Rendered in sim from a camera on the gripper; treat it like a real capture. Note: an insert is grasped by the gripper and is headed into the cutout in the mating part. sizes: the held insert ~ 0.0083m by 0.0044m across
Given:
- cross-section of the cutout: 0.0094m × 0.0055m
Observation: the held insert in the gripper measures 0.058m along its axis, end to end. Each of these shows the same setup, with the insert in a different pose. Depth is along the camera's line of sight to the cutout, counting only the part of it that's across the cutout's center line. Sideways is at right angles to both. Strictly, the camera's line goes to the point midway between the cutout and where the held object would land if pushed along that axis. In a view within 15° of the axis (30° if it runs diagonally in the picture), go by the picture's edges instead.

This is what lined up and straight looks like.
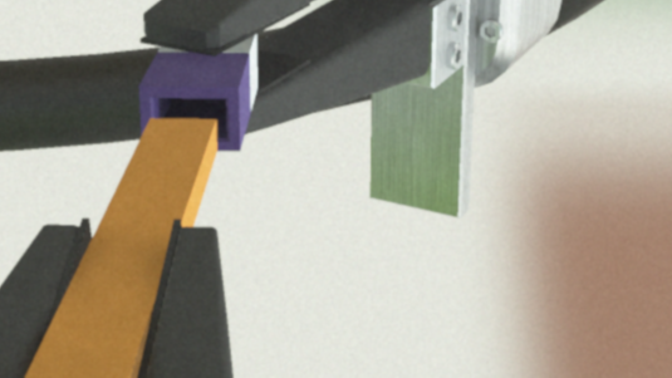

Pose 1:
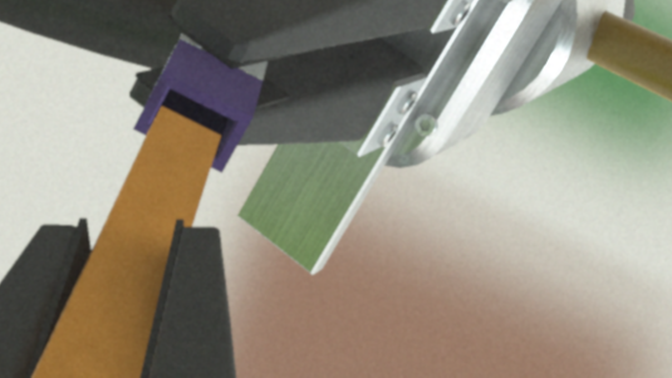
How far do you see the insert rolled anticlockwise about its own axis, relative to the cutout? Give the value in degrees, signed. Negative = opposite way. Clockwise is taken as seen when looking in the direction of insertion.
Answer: 0
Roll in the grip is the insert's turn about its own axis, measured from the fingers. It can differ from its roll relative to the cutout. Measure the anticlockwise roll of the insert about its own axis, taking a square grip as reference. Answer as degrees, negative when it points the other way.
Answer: -28
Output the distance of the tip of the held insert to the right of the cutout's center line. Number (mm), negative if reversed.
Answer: -0.5
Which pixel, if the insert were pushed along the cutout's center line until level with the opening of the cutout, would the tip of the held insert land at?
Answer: [188, 122]
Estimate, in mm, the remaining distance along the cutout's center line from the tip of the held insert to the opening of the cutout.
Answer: 3.5 mm

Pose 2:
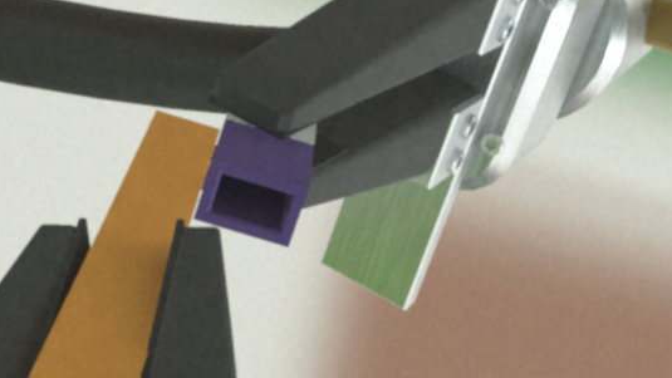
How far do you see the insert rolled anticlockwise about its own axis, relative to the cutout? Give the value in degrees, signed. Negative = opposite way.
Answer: 0
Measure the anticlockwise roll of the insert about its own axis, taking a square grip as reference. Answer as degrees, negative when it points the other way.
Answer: -17
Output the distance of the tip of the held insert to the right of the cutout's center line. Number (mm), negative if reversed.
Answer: -10.7
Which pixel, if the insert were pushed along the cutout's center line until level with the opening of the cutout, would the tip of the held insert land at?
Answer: [184, 133]
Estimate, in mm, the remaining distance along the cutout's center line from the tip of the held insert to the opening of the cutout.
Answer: 0.2 mm

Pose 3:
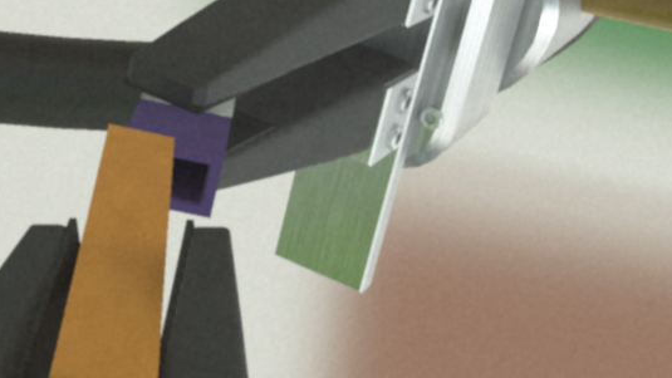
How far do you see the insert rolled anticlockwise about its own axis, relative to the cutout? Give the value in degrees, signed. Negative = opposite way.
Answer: -2
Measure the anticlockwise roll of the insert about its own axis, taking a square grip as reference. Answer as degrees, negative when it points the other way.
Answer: -15
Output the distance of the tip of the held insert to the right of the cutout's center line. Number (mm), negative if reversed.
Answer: -4.9
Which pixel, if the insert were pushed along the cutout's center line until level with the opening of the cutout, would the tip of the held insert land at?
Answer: [139, 142]
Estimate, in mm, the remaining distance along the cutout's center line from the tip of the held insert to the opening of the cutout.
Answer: 1.1 mm

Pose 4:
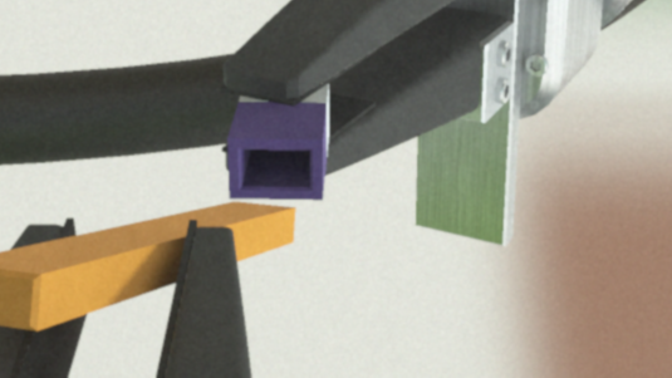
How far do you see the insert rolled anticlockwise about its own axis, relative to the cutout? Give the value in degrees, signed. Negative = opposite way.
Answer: 0
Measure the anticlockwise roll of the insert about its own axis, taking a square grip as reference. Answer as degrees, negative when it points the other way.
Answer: -3
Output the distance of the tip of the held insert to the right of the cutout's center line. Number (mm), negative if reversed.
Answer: -0.1
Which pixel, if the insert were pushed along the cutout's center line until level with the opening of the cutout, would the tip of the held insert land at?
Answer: [272, 179]
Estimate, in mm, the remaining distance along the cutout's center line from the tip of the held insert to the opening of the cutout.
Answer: 12.2 mm

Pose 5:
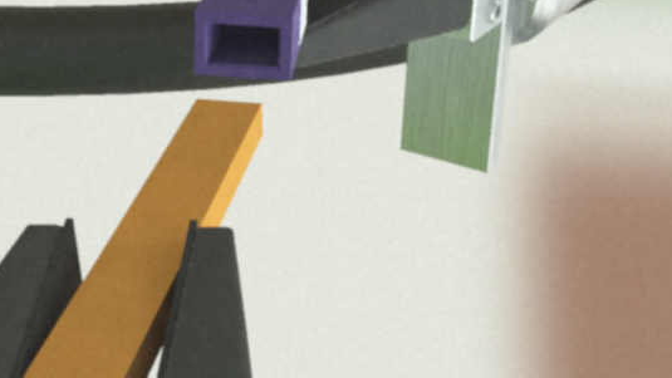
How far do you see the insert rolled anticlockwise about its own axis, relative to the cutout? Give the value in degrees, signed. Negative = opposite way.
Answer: 3
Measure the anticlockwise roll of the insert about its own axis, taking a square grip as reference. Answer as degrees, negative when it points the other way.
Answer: 0
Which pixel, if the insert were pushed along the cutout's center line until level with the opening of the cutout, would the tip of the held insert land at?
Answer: [242, 83]
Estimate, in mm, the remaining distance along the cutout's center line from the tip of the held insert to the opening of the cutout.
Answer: 10.5 mm
